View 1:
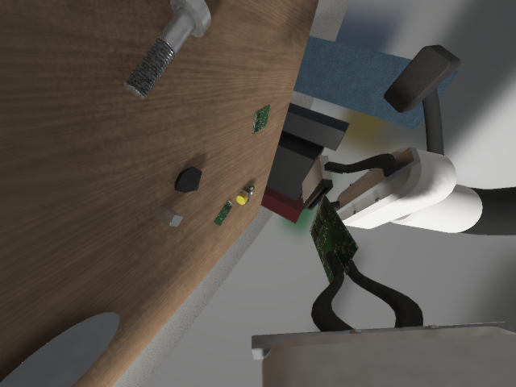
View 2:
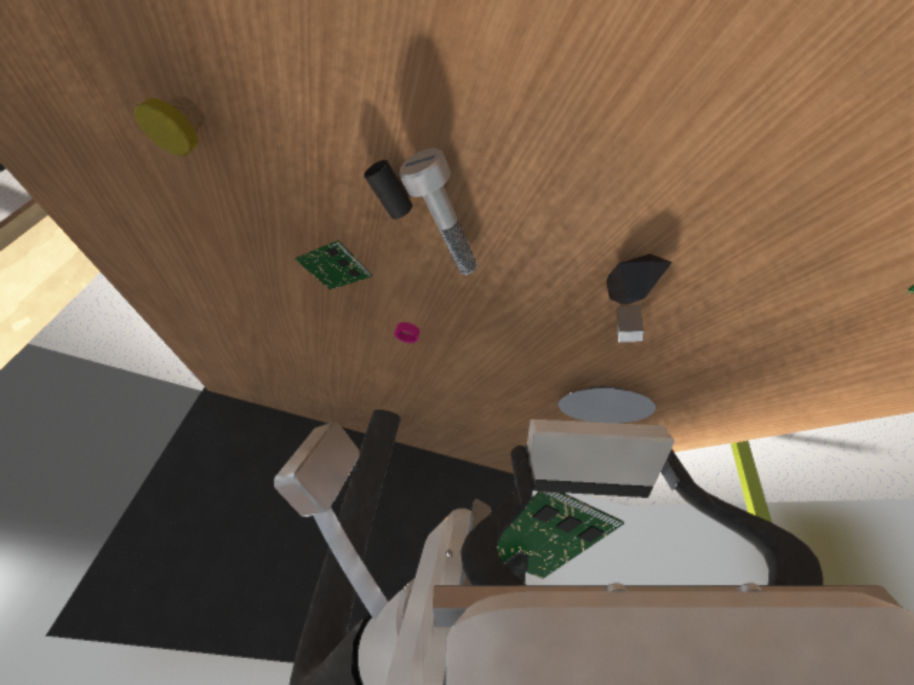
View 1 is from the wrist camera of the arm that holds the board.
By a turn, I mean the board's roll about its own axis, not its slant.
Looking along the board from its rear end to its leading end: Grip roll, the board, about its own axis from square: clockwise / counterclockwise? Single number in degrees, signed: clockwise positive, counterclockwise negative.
9

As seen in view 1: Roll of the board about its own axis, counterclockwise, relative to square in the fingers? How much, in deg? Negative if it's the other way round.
-9

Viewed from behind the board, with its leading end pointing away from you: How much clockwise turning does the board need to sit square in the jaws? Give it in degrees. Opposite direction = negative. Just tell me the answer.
-9

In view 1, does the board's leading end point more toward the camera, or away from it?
Away
